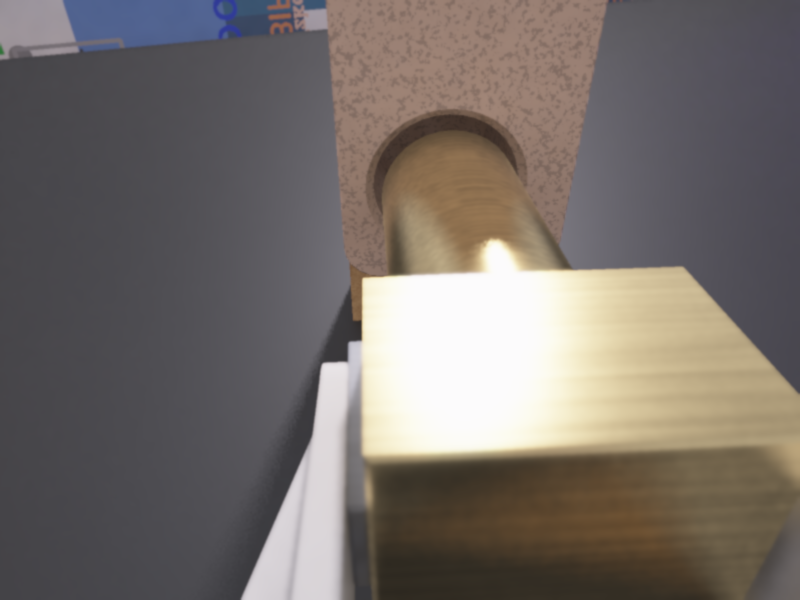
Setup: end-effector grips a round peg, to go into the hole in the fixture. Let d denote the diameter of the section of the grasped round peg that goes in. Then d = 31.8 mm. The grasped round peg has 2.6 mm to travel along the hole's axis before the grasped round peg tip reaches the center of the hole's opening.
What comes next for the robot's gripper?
Tilt the round peg's rear end 5 degrees away from the camera, pivoting on its leading end. Then slide it straight in.

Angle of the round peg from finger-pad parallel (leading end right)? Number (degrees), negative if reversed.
0

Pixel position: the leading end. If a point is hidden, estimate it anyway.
(448, 193)

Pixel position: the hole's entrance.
(446, 188)

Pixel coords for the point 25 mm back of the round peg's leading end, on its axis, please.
(463, 242)

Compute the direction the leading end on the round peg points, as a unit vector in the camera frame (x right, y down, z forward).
[-0.05, -0.54, 0.84]

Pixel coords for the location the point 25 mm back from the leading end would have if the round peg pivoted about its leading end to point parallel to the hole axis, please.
(462, 252)

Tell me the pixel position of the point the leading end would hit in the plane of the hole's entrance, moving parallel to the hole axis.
(446, 188)

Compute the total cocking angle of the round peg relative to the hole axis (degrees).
5
